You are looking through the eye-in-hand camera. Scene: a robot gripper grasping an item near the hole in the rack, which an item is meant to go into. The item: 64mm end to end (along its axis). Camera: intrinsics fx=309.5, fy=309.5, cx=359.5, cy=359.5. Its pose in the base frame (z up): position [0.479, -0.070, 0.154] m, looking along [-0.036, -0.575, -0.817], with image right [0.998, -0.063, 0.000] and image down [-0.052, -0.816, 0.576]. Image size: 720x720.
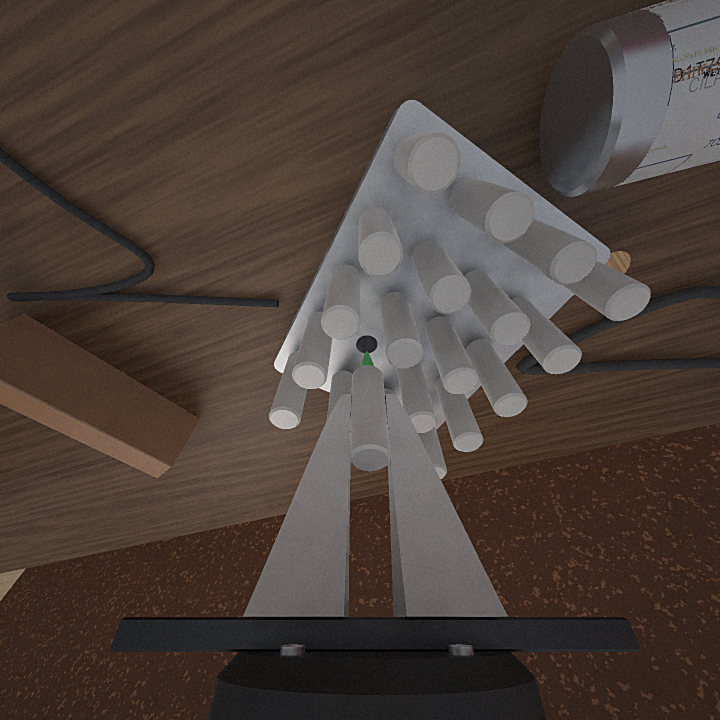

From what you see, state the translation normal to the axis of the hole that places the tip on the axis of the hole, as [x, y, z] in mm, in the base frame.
[0.1, -2.9, 0.0]
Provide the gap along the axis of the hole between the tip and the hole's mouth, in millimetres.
12.3 mm
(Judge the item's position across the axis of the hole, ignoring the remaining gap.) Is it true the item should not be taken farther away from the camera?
No
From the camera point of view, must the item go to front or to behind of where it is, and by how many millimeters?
To behind, 2.9 mm
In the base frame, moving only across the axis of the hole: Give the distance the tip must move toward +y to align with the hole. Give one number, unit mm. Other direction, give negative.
-2.9
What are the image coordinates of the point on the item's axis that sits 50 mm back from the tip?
(369, 428)
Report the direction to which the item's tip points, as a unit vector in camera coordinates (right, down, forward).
[0.00, -0.58, 0.82]
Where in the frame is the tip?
(366, 352)
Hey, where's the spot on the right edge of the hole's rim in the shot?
(377, 344)
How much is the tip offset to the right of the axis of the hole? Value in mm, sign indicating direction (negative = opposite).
-0.2
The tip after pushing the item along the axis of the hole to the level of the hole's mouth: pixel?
(366, 340)
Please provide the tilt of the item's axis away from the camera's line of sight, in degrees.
34 degrees
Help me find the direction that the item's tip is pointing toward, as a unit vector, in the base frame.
[0.00, 0.00, -1.00]
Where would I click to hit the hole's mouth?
(366, 344)
